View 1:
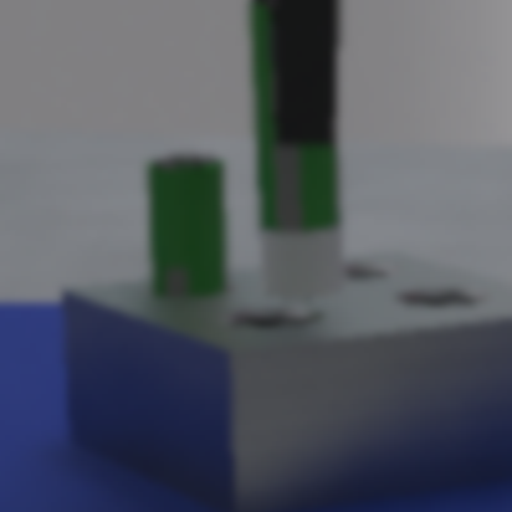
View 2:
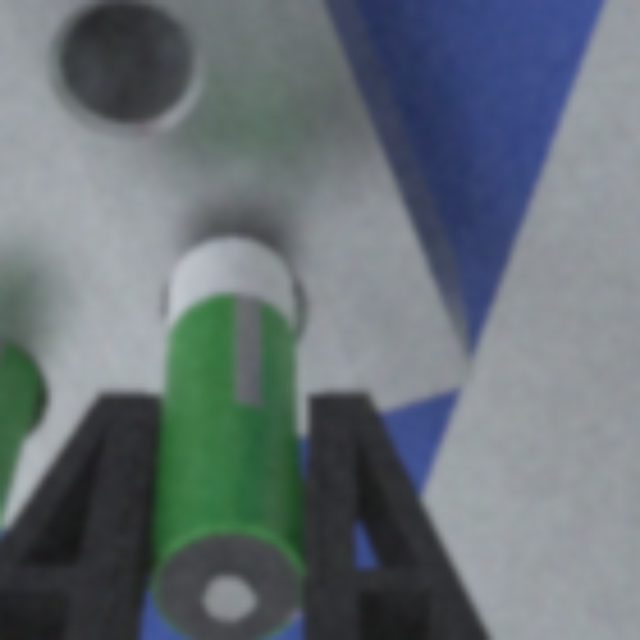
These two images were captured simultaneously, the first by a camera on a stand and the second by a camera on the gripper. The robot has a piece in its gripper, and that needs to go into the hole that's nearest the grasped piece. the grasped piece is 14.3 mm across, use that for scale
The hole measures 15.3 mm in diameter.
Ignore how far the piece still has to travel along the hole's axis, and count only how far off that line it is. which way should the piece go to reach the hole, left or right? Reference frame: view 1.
left
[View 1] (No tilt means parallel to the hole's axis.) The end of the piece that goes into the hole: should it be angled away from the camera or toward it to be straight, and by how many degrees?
Toward the camera, 3°
